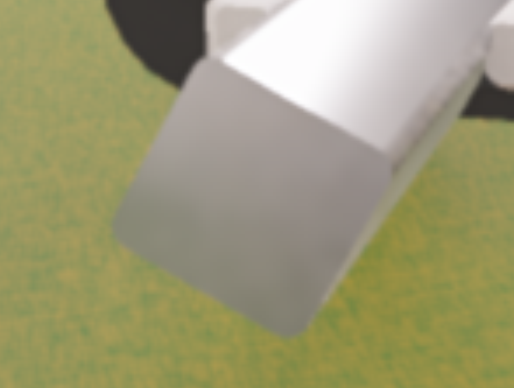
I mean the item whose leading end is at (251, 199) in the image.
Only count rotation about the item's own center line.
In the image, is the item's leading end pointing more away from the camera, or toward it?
Toward

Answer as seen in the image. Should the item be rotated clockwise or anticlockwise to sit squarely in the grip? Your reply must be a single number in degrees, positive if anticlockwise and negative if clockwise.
+30

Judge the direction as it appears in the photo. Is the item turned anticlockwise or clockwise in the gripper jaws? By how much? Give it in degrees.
Clockwise, 30 deg

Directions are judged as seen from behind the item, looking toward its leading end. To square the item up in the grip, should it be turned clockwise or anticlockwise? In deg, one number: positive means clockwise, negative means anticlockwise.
+30

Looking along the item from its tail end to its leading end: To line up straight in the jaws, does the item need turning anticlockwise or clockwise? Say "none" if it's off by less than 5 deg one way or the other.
Clockwise
